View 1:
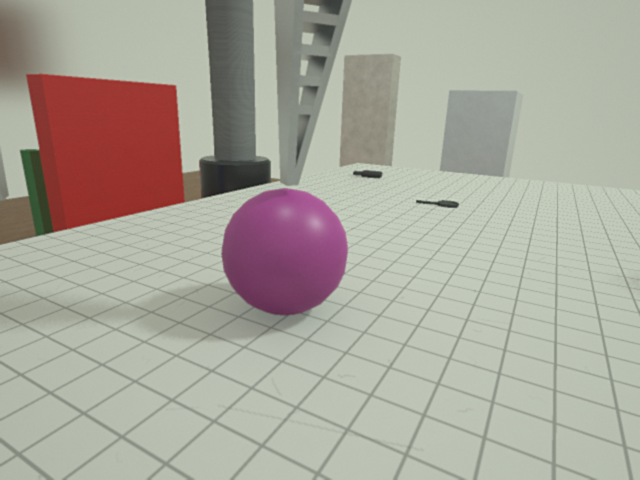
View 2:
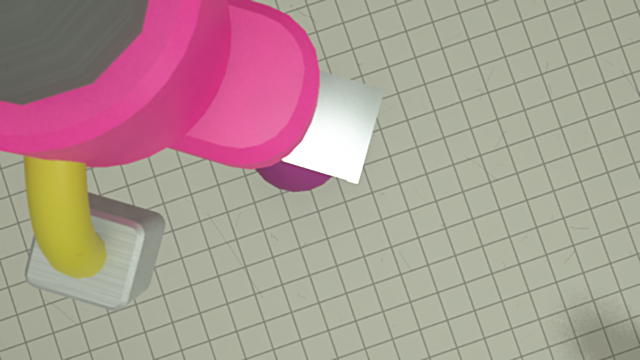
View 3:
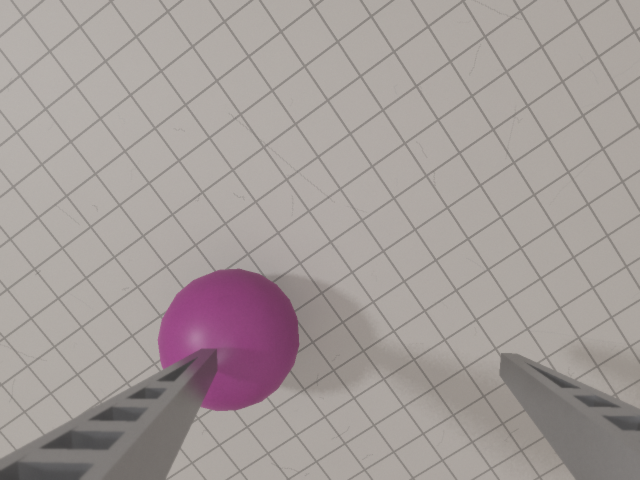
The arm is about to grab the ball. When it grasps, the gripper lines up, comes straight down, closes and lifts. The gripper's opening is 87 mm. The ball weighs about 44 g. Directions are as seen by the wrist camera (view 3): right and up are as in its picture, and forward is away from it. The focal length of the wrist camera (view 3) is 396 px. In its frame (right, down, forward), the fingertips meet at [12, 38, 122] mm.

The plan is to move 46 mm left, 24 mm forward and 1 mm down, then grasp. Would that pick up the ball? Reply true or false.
true

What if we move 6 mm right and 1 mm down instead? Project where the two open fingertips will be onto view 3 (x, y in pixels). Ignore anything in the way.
[237, 363] and [520, 367]

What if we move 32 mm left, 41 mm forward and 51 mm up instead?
[164, 207] and [375, 209]

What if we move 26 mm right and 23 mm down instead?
[302, 434] and [585, 439]

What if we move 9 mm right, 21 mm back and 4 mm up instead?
[232, 368] and [576, 374]

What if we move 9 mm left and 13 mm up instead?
[188, 318] and [470, 322]
